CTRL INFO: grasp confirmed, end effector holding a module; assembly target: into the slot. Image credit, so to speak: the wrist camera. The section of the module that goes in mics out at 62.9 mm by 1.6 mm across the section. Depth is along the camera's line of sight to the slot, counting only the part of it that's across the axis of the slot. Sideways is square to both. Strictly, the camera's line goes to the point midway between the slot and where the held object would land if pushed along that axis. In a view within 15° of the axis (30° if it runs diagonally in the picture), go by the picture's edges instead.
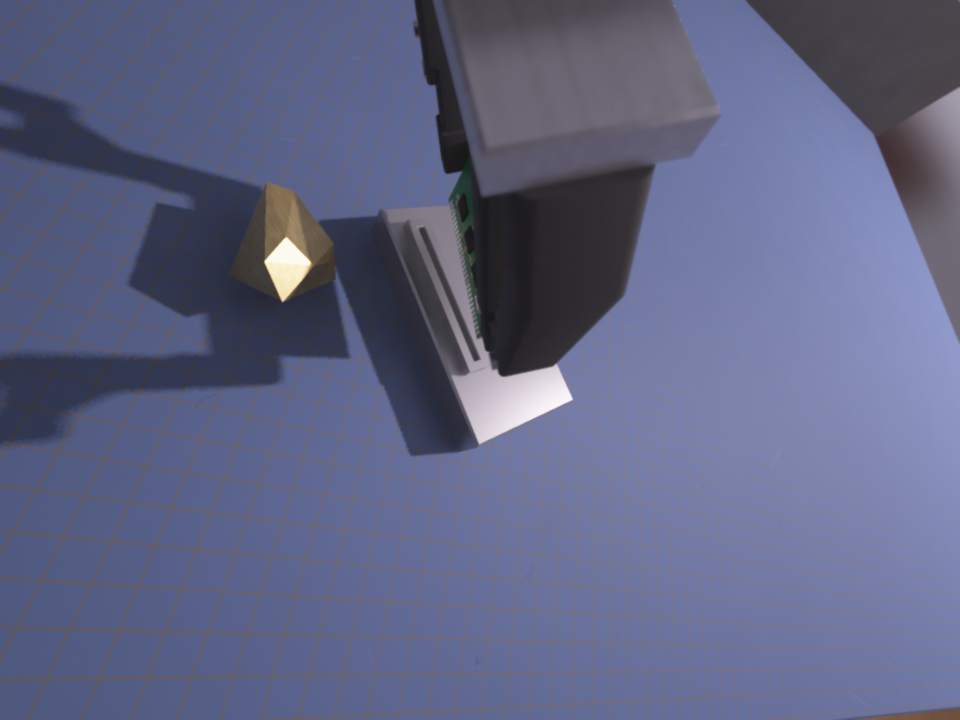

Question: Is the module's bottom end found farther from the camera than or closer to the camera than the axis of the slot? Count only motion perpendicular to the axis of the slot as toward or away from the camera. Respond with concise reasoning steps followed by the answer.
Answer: Lower end at [463, 266], slot at [448, 291]
Gap along the axis ≈ 11.4 mm
Pushed straight in, it lands at [452, 280]
Its miss has a component of 11.4 px farther from the camera
Scale that way ≈ 1.84 px/mm
Offset = 11.4 / 1.84 = 6.2 mm
Answer: Farther
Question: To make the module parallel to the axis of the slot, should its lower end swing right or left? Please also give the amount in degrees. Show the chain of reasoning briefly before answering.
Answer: Lower end at [463, 266]
10 mm back along its center line: [472, 254]
If it were straight, that would be at [474, 254]
The difference has a component of 1.0 px left
At about 2.6 px/mm, that's 1.0 / 2.6 = 0.4 mm
Its rear end leans asin(0.4 / 10) = 2° that way, so its lower end points right
Answer: Left, 2°
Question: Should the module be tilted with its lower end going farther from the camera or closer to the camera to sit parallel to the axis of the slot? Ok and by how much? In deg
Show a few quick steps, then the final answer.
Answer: Lower end at [463, 266]
10 mm back along its center line: [472, 254]
If it were straight, that would be at [474, 254]
The difference has a component of 1.9 px closer to the camera
At about 1.91 px/mm, that's 1.9 / 1.91 = 1.0 mm
Its rear end leans asin(1.0 / 10) = 6° that way, so its lower end points farther from the camera
Answer: Closer, 6°
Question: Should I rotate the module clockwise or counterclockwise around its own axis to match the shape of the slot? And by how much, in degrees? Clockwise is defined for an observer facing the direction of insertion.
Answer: Counterclockwise, 12°
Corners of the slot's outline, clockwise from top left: [418, 226], [424, 226], [480, 358], [474, 360]
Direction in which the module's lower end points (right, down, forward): [-0.38, 0.25, 0.89]
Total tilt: 6°
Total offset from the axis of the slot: 6.5 mm
